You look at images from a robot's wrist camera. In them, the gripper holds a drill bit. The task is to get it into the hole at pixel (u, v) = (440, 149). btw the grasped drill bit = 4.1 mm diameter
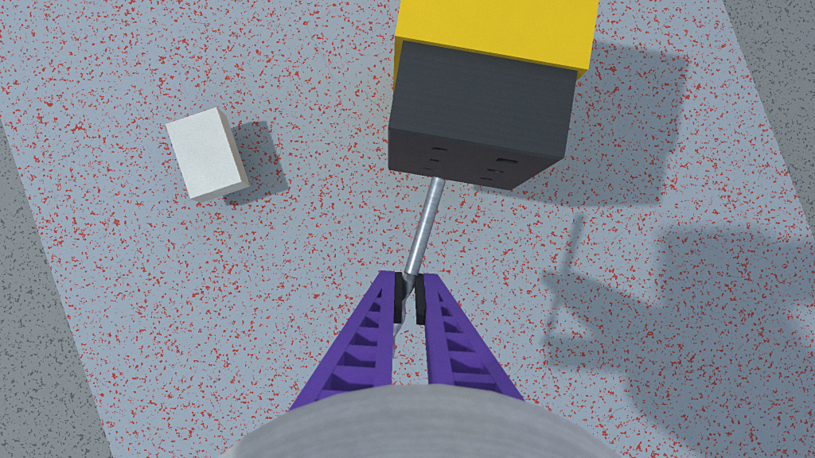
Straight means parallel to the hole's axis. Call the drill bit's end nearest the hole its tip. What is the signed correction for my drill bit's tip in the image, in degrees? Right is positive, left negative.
-7°
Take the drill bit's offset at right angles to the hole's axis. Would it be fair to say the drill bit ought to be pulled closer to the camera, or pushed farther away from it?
pushed
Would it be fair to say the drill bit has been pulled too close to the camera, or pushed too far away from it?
pulled
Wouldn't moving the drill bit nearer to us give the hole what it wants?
No
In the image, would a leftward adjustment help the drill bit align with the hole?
Yes
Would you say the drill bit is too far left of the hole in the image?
No
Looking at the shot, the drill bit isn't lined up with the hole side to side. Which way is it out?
Right
